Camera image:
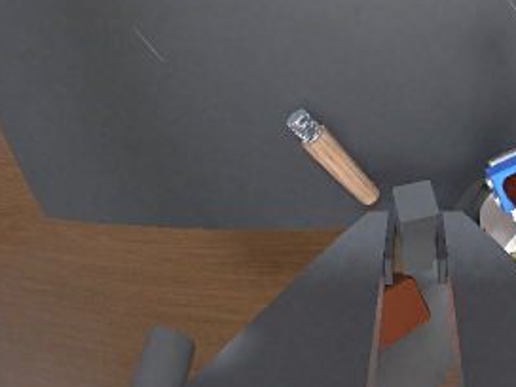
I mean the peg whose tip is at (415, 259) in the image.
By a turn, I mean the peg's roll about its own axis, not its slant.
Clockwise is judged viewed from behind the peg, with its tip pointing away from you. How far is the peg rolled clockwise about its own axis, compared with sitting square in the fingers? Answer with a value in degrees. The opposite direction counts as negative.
-14

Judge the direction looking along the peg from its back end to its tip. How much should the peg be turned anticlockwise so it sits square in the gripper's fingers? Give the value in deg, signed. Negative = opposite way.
-14

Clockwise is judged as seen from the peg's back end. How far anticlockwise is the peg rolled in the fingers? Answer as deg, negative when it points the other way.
+14

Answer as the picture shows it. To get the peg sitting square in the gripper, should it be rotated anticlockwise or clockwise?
clockwise
